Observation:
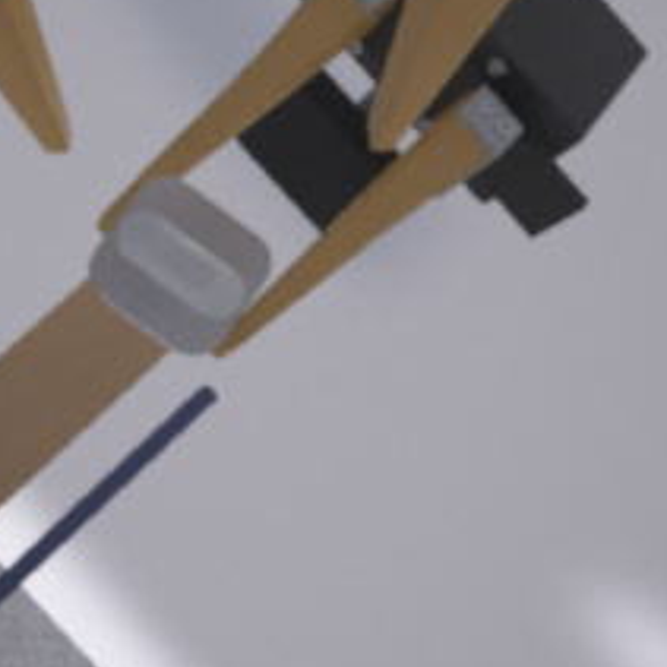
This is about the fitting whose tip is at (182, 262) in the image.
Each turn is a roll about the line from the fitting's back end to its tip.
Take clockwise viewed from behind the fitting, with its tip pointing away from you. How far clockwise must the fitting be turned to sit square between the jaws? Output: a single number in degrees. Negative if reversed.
-11
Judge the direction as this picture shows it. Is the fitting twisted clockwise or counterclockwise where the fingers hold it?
Counterclockwise
